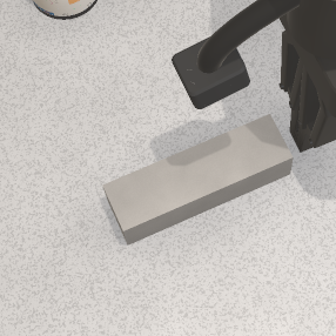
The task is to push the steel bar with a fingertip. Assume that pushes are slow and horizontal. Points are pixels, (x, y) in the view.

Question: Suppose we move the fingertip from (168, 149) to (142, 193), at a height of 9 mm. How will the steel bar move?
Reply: It slides, and turns counterclockwise by about 15° (seen from above).
